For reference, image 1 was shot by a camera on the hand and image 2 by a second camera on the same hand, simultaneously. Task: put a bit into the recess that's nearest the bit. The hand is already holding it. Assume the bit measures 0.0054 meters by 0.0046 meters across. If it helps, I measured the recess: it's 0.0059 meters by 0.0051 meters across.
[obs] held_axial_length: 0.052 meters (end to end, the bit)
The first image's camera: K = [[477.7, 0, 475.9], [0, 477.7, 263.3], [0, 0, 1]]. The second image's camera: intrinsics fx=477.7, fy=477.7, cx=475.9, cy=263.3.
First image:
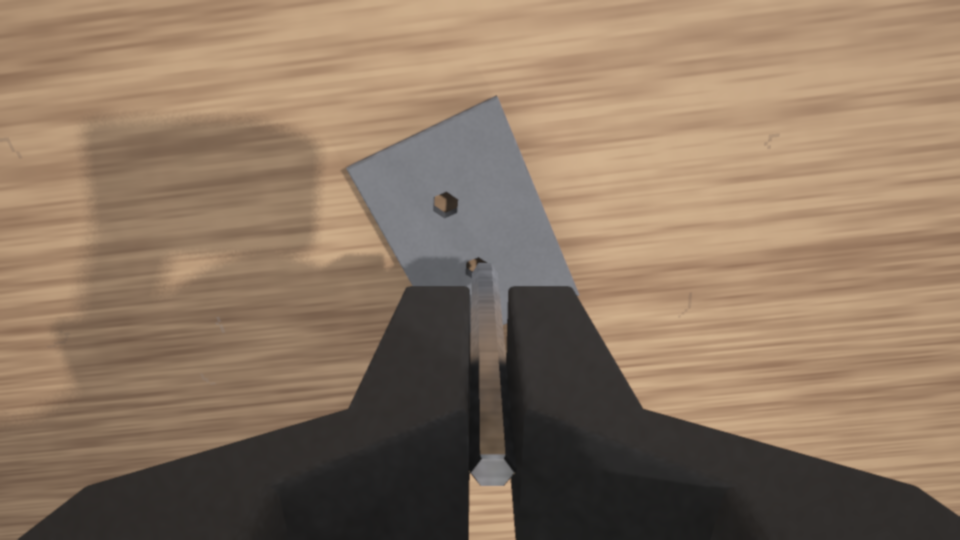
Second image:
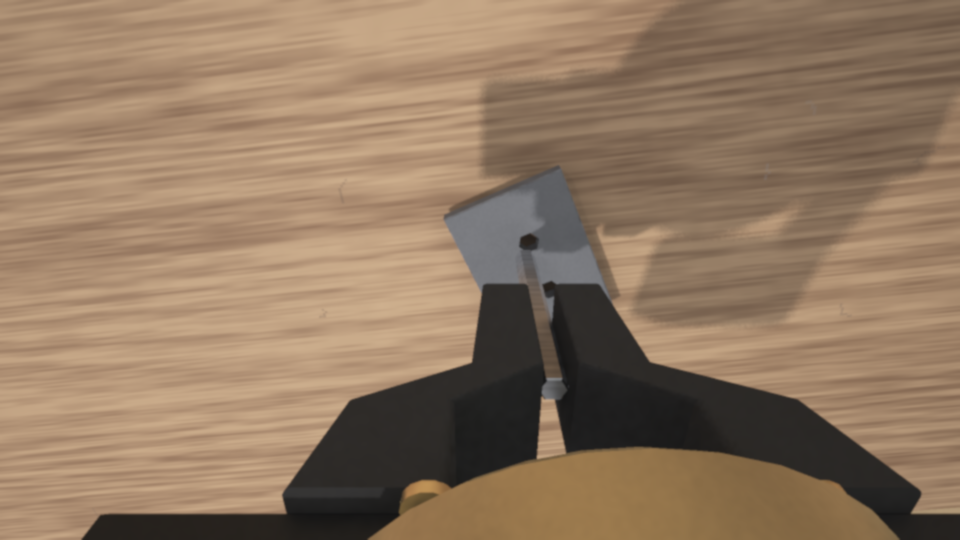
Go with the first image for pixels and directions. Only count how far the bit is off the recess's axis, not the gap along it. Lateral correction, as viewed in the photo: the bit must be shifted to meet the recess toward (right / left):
Left
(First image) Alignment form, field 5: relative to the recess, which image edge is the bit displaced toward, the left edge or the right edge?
Right edge
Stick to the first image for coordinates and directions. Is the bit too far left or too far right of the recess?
right
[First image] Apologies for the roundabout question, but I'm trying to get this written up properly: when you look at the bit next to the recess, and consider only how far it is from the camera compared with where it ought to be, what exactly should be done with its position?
Move it farther from the camera
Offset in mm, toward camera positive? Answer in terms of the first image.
2 mm
